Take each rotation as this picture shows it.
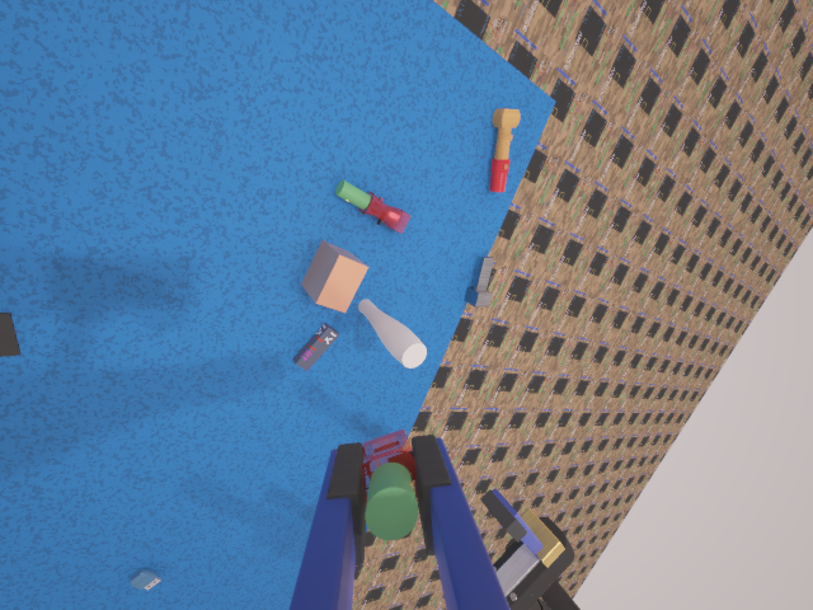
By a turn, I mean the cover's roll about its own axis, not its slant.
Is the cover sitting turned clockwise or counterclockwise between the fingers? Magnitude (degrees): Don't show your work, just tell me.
Counterclockwise, 12 deg
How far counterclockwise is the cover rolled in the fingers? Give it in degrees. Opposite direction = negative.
12
